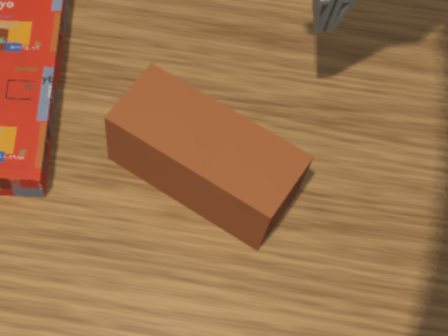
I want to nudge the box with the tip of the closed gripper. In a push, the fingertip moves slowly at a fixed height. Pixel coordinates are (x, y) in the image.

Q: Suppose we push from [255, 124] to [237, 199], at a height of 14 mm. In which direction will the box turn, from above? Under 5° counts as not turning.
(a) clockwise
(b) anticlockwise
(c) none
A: a
